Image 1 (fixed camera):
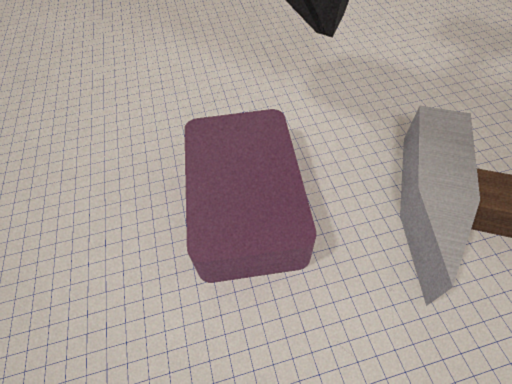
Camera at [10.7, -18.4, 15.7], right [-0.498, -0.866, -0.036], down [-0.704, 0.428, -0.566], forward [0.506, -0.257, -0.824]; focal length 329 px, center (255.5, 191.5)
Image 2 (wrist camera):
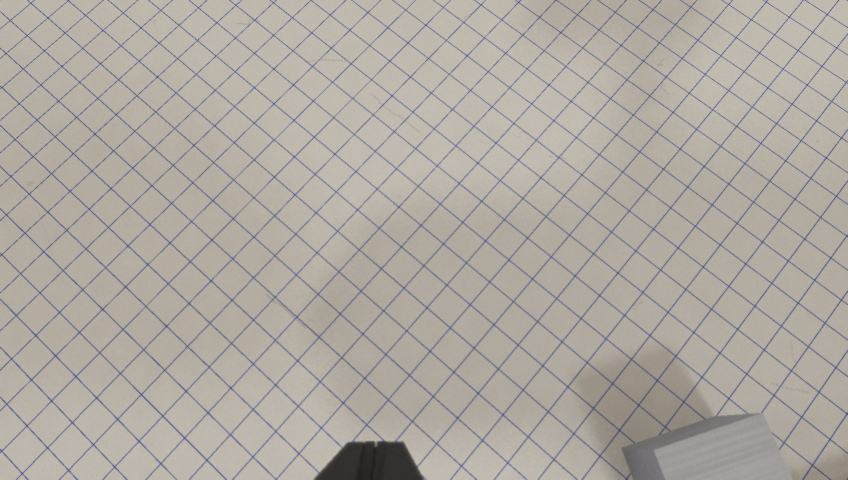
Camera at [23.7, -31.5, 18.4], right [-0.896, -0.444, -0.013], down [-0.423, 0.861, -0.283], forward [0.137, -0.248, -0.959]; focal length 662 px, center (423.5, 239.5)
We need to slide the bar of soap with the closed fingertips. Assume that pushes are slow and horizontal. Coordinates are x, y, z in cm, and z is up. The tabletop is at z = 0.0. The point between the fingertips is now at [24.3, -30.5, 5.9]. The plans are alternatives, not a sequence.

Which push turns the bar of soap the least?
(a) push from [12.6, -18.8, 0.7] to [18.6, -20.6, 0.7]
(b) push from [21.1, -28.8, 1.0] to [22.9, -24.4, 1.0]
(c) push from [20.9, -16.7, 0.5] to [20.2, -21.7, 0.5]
(c)

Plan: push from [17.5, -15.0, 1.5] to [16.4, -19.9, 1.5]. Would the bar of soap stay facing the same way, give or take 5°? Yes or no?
No

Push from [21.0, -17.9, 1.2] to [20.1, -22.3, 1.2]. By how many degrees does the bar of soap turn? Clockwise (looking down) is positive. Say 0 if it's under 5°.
0

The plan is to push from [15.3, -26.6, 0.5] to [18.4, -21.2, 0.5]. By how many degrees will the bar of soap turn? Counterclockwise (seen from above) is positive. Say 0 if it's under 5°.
-47

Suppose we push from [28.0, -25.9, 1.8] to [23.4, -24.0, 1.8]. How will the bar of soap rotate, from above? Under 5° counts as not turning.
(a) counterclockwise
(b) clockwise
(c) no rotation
c

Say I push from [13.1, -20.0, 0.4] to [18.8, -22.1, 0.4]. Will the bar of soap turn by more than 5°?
No

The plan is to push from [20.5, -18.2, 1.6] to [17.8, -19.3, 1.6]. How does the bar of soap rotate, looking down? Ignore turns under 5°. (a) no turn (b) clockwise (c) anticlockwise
c
